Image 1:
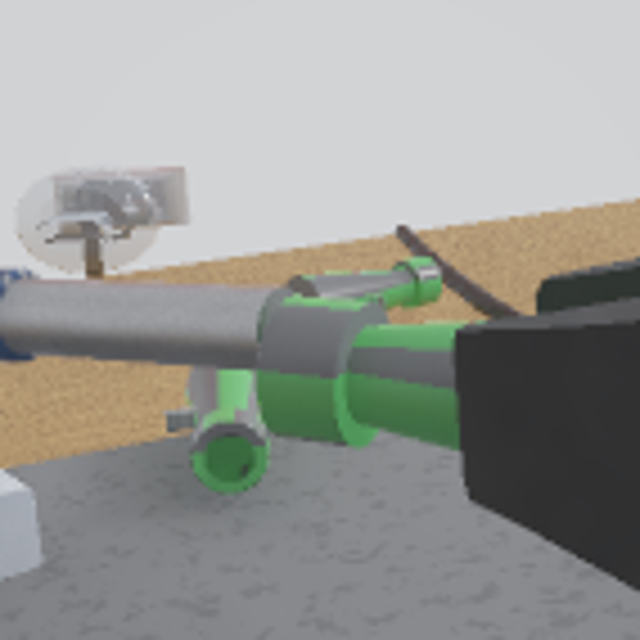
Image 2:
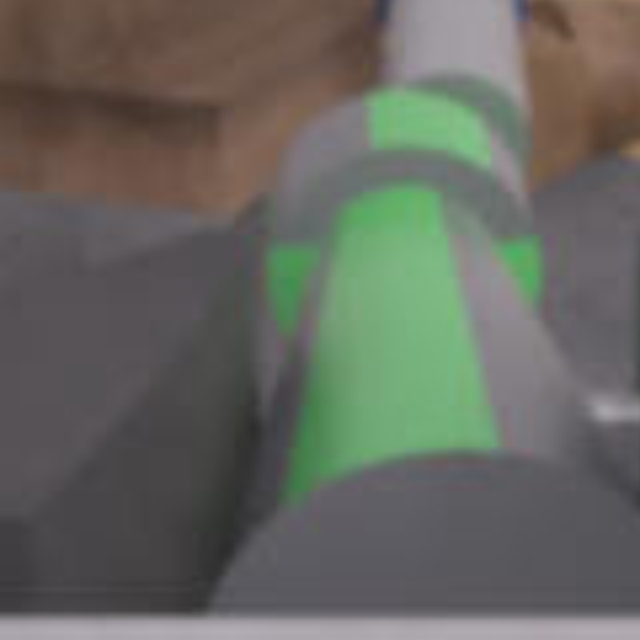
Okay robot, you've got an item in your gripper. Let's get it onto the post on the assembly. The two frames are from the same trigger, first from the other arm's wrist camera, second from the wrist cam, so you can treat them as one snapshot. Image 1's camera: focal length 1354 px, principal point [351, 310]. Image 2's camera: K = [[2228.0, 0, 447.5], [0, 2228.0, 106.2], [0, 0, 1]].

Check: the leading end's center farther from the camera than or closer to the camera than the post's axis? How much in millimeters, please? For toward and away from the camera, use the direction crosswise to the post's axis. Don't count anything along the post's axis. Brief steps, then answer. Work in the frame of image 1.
Image 1: leading end at [288, 366], post at [281, 329]
Image 2: leading end at [397, 209], post at [453, 146]
Let g be the gap along the axis, d the offset away from image 1's camera, and s the offset downward in image 1
s ≈ 3.9 mm
In image 1 it looks 1.0 mm out along the axis: 0.85 g + 0.53 d - 0.01 s = 1.0
In image 2 it looks -3.4 mm across the axis (right is positive): 0.96 d - 0.29 s = -3.4
Solving: g = 2.7 mm, d = -2.4 mm
=> Closer, 2.4 mm
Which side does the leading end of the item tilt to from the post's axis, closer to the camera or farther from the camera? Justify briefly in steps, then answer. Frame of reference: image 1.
If it were straight, the item would be seen about 58° from end-on
It's seen about 63° from end-on
Its tail end leans 63 - 58 = 5° farther from the camera, so its leading end points closer to the camera
=> Closer
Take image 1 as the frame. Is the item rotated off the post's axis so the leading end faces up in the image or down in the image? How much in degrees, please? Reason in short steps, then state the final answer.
Leading end at [288, 366]
10 mm back along its center line: [373, 376]
If it were straight, that would be at [369, 372]
The difference has a component of 3.7 px down in the image
At about 9.57 px/mm, that's 3.7 / 9.57 = 0.4 mm
Its tail end leans asin(0.4 / 10) = 2° that way, so its leading end points up in the image
=> Up, 2°
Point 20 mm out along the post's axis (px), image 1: [444, 338]
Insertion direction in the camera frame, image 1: [-0.87, -0.04, 0.49]
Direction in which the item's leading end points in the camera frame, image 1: [-0.91, -0.08, 0.42]
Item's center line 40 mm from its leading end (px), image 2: [439, 563]
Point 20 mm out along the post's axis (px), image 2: [454, 261]
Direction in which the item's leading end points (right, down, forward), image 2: [-0.07, -0.34, 0.94]
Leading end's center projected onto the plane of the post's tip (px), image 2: [398, 194]
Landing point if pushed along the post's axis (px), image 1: [267, 365]
